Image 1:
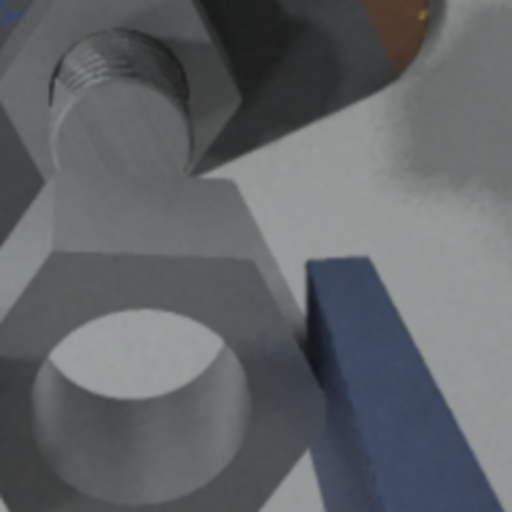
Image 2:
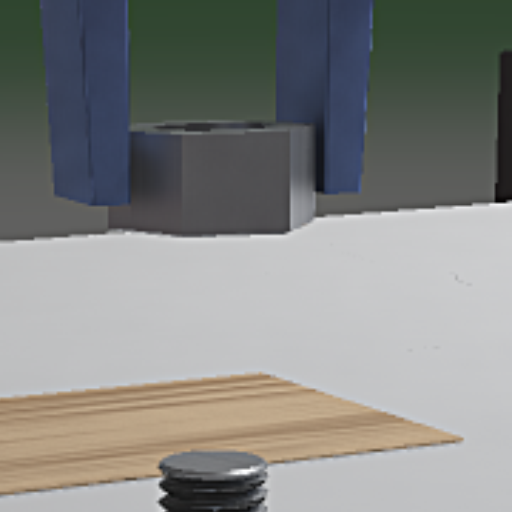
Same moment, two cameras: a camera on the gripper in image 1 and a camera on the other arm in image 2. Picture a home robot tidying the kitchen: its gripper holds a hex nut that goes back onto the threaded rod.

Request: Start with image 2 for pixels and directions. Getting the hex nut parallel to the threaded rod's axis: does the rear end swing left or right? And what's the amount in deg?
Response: 0°

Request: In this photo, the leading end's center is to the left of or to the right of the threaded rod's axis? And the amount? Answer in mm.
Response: 0.1 mm left
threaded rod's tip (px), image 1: x=122, y=146
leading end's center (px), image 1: x=134, y=312
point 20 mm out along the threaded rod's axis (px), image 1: x=128, y=234
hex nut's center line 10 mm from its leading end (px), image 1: x=138, y=381
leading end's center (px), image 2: x=212, y=226
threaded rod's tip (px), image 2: x=213, y=460
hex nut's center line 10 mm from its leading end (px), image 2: x=212, y=153
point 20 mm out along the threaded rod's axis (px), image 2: x=213, y=321
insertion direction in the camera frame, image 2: [0.02, 0.97, 0.24]
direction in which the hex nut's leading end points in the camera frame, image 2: [0.02, 0.97, 0.24]
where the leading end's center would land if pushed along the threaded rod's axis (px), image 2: x=212, y=460
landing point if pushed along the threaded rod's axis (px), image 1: x=122, y=148
